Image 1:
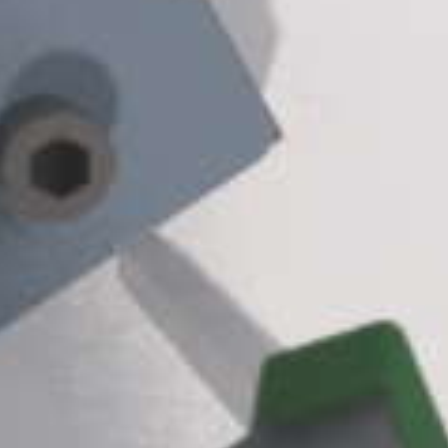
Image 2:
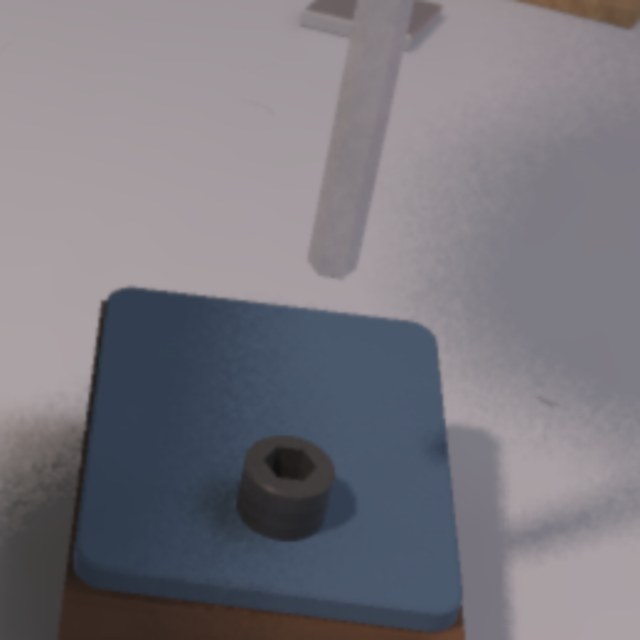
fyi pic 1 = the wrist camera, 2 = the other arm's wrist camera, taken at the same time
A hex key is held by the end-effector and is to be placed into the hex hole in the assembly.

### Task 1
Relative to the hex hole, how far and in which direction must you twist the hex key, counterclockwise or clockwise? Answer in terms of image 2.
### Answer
Twist it 6° counterclockwise.
